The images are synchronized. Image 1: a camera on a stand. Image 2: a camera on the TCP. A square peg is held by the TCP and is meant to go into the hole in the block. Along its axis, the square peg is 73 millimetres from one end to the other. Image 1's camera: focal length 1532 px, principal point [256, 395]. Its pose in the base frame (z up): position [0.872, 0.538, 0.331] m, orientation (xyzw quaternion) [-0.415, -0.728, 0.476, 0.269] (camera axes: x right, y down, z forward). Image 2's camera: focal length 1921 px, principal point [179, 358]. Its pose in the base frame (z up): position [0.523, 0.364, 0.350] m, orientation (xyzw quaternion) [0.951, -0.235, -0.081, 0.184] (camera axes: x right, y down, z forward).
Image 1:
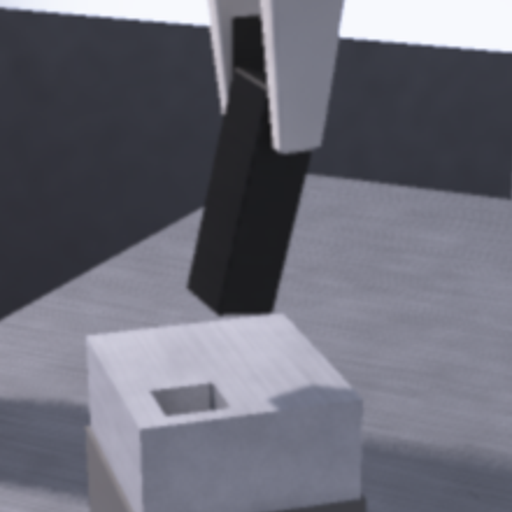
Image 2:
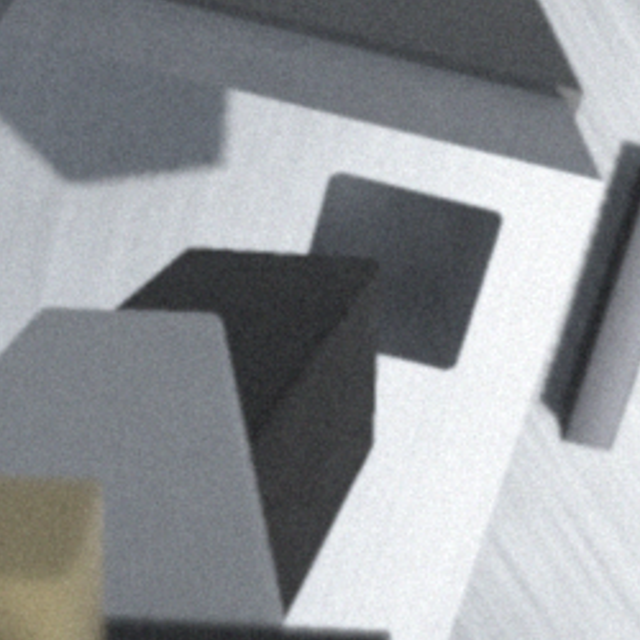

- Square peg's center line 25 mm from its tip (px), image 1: [245, 229]
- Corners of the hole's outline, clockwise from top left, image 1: [149, 390], [212, 382], [231, 408], [165, 416]
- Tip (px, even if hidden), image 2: [279, 348]
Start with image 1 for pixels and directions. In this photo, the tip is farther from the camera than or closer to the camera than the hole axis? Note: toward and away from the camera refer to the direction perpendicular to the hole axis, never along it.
Farther
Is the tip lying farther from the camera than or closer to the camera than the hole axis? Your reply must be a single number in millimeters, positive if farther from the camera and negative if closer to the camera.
3.8
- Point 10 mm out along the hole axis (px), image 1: [189, 370]
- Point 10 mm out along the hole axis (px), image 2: [396, 303]
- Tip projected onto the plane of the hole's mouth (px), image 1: [230, 393]
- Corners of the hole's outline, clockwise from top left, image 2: [331, 168], [506, 212], [454, 373], [285, 331]
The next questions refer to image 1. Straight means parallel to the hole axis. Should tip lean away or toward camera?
toward
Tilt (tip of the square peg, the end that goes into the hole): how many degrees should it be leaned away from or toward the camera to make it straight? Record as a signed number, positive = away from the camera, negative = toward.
-2°
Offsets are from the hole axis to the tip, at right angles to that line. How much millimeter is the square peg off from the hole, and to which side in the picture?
13.1 mm to the right
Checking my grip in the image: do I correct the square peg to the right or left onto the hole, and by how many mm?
Left, 13.1 mm
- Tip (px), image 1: [228, 302]
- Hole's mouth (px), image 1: [189, 399]
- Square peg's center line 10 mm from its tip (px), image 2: [260, 373]
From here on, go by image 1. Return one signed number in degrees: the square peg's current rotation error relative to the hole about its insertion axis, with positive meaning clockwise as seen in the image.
-14
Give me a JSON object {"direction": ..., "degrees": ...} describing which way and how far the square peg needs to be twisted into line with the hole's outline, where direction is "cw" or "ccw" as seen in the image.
{"direction": "cw", "degrees": 14}
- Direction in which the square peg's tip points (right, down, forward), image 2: [0.25, -0.26, 0.94]
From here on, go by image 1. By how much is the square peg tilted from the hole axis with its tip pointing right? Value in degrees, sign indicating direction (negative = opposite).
-13
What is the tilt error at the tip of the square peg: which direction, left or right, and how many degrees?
Left, 13°
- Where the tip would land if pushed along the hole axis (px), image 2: [284, 247]
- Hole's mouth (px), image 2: [394, 273]
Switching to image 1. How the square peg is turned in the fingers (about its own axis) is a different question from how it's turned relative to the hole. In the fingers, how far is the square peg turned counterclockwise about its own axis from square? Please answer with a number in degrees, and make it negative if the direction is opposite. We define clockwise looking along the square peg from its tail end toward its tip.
2
